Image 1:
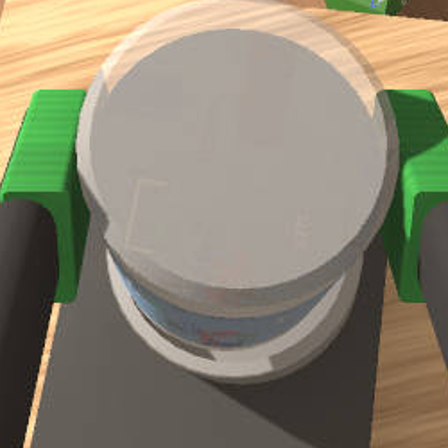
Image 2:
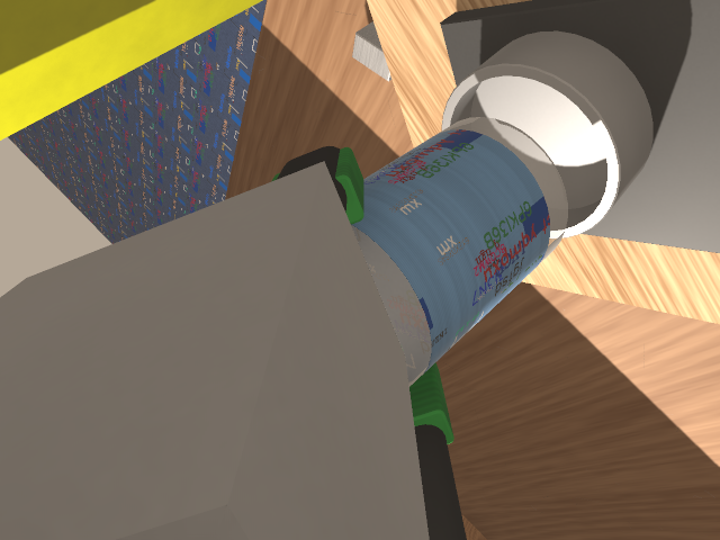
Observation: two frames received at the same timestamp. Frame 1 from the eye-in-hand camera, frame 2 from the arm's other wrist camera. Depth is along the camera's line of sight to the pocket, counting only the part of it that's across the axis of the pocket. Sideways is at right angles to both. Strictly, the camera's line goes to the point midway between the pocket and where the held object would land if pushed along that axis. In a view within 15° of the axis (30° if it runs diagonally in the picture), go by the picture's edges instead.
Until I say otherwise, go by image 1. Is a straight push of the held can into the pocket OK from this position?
Not yet. Swing the held can's tail end 7° left, pivoting on its leading end. Move the held can 2.8 mm up in the image. Then push it straight in.
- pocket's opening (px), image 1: (232, 242)
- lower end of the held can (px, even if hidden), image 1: (225, 239)
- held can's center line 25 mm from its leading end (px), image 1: (228, 211)
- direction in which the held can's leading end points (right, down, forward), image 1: [0.00, 0.38, 0.93]
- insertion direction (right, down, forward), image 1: [0.12, 0.38, 0.92]
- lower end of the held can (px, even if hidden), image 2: (497, 191)
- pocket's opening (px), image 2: (522, 159)
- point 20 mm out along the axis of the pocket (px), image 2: (484, 196)
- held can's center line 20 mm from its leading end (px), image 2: (452, 226)
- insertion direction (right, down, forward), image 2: [0.64, -0.60, 0.48]
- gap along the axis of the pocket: 17.7 mm
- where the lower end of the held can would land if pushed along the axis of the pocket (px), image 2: (530, 158)
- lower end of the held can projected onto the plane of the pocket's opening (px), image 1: (232, 255)
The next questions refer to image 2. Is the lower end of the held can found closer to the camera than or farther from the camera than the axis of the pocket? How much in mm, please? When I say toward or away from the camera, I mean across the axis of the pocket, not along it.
2.4 mm closer
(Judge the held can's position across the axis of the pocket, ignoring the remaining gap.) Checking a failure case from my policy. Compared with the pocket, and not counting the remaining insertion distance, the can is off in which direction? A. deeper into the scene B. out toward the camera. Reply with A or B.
B
